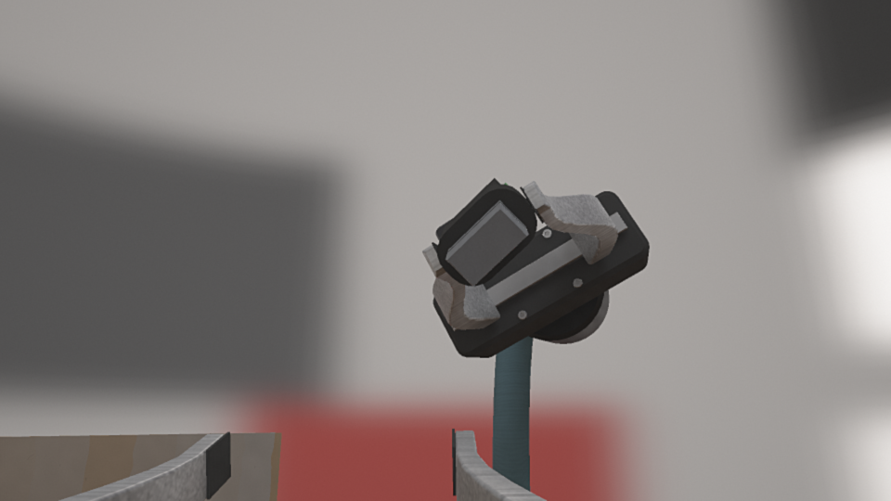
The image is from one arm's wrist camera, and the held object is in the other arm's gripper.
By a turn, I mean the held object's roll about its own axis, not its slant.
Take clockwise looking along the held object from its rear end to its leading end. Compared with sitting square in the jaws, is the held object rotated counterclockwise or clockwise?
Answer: clockwise

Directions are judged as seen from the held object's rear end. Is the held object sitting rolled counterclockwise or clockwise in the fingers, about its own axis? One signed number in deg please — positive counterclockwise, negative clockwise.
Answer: -12

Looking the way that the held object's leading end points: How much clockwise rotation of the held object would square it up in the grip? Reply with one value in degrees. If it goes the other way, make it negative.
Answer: -12

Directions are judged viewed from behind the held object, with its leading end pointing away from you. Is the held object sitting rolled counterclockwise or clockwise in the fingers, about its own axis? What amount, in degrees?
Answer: clockwise, 12°
